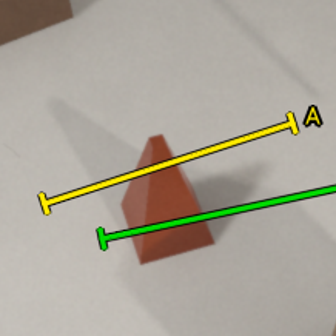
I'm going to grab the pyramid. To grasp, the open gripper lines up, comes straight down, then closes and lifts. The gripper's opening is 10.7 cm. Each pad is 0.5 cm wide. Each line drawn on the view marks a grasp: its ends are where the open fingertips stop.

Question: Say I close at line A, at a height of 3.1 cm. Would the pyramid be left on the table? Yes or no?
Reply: No
